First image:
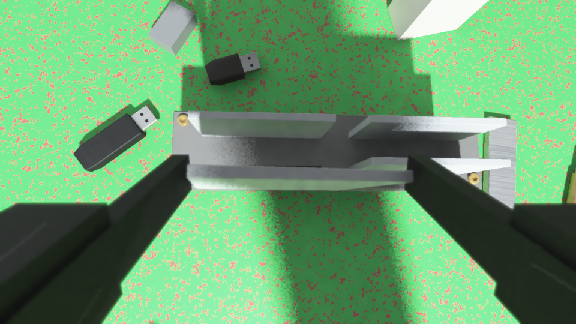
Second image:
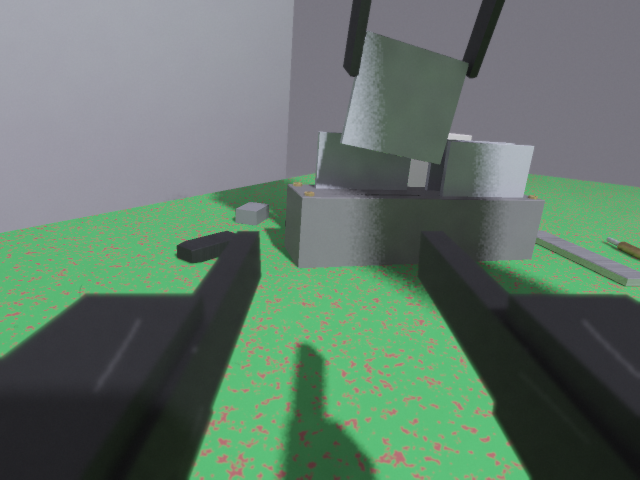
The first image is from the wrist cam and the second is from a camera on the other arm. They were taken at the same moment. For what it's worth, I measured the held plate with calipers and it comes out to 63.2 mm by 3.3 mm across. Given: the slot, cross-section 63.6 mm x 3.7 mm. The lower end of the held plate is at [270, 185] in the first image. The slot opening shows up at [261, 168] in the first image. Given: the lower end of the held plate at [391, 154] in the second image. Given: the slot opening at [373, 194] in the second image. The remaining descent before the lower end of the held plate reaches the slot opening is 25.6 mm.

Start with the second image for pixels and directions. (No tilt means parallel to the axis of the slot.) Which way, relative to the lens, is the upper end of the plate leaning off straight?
Away from the lens
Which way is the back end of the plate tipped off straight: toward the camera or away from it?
The back end is tipped away from the camera.
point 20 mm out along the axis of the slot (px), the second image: [377, 161]
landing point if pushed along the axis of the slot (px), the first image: [269, 188]
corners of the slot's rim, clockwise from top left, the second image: [322, 193], [418, 194], [421, 196], [324, 194]
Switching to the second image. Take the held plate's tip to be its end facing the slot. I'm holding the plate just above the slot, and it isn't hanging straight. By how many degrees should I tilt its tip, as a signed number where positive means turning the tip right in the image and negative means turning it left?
8°
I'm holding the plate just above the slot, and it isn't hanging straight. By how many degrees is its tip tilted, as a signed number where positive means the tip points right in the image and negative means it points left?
-8°
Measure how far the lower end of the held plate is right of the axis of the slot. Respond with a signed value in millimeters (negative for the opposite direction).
+7.9
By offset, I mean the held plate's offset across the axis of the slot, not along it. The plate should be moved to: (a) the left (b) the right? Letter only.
a
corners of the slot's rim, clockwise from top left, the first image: [200, 164], [321, 166], [321, 172], [200, 171]
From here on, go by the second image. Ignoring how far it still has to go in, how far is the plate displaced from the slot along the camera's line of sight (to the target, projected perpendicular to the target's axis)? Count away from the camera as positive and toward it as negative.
-7.8 mm
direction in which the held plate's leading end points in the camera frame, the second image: [-0.21, 0.94, 0.26]
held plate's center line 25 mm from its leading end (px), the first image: [283, 181]
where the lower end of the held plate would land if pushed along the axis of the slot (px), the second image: [386, 198]
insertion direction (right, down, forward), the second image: [-0.07, 0.95, 0.30]
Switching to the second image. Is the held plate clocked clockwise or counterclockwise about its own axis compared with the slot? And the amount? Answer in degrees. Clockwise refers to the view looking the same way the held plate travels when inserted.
0°
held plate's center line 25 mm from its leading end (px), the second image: [403, 109]
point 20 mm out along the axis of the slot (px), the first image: [262, 163]
